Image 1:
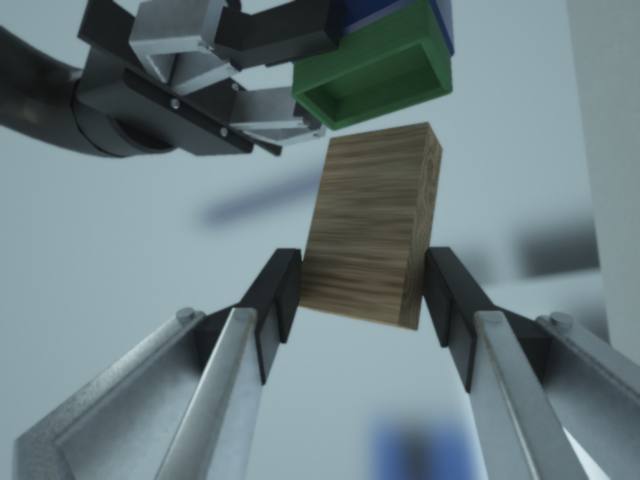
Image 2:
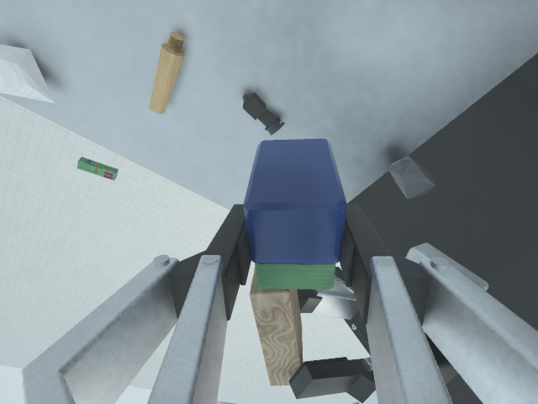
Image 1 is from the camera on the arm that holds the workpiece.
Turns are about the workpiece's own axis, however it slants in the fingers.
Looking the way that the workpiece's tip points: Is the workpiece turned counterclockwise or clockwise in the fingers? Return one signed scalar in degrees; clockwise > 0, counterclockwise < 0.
-27
